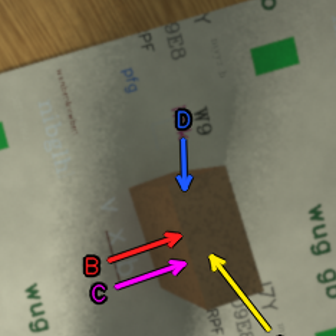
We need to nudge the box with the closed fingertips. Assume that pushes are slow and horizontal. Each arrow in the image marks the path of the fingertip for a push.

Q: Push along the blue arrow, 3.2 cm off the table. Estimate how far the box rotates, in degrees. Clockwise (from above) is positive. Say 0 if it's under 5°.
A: 0
